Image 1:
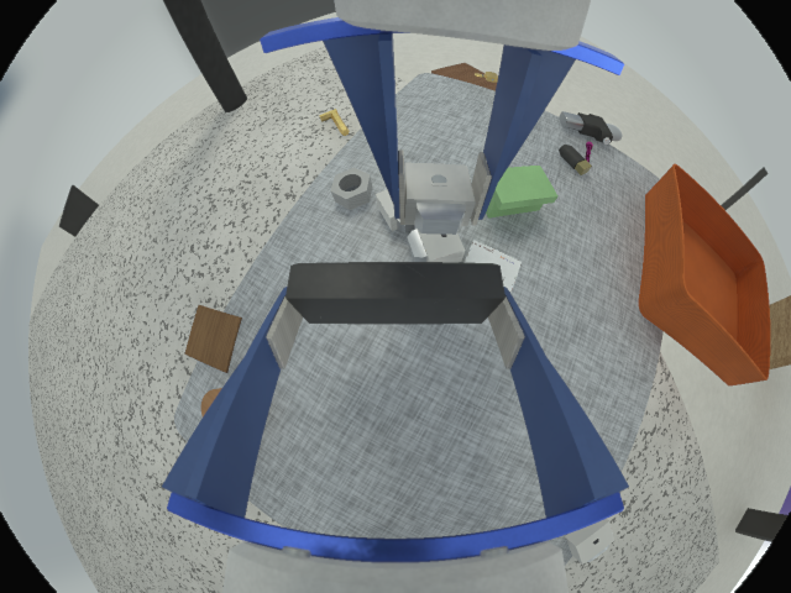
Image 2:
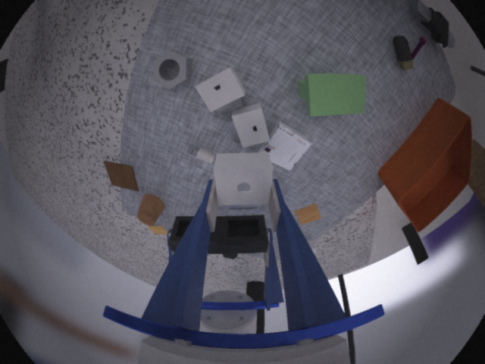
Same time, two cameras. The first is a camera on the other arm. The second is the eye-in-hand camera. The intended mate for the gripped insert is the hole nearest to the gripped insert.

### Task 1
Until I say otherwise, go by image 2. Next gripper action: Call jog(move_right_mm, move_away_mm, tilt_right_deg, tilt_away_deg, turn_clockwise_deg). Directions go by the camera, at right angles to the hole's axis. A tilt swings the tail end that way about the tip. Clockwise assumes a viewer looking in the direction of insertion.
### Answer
jog(0.4, 0.1, 0, 0, 0)
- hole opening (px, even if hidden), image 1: [446, 278]
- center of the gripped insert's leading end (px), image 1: [440, 227]
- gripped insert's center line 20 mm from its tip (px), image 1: [437, 197]
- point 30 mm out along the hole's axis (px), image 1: [440, 223]
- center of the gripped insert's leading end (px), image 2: [243, 203]
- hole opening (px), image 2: [243, 227]
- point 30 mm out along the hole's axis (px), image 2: [243, 201]
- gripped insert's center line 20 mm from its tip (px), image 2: [243, 181]
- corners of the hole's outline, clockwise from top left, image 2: [228, 219], [258, 218], [260, 235], [227, 236]
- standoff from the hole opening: 27.7 mm
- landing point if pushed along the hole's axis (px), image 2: [243, 227]
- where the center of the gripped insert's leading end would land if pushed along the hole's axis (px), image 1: [445, 278]

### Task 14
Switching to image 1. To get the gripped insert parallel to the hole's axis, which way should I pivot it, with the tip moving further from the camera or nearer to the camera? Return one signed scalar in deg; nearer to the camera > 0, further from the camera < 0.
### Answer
0.0

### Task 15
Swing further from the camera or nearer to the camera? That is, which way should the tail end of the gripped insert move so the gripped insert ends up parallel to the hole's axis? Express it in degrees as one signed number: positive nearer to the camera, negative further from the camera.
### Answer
0.0
